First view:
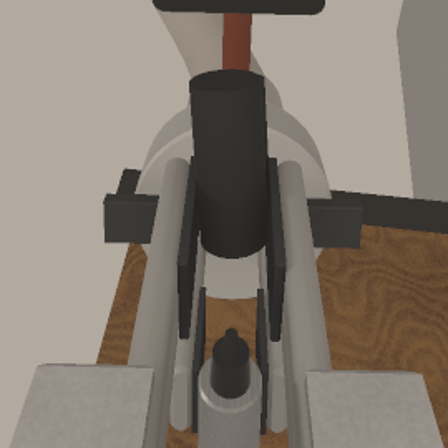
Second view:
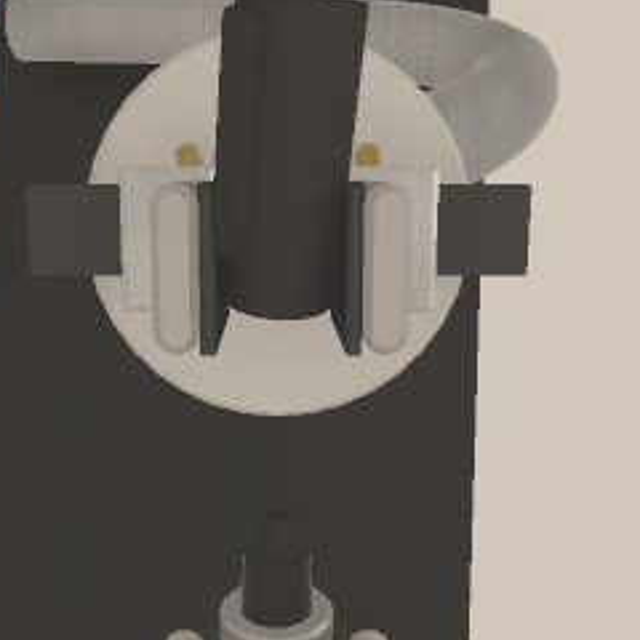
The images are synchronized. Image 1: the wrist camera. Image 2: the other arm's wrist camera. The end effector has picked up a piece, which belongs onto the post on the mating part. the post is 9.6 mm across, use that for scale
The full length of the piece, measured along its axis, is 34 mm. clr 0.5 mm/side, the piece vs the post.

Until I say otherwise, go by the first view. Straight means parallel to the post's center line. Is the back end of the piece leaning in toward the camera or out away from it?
away
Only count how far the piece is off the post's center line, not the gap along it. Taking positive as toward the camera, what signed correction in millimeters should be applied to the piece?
-2.1 mm
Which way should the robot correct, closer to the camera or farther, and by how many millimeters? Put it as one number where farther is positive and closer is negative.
+2.1 mm
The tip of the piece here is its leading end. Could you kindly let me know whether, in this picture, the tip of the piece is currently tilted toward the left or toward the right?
The tip is tilted toward the right.
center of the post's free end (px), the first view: (231, 333)
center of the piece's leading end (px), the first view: (234, 238)
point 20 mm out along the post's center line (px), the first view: (233, 261)
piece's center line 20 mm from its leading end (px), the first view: (228, 146)
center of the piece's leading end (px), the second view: (276, 297)
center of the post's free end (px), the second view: (276, 514)
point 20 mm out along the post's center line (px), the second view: (276, 366)
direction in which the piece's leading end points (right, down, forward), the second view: [-0.08, 0.90, 0.43]
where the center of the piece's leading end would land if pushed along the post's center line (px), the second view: (275, 506)
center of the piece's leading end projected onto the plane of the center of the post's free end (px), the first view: (231, 342)
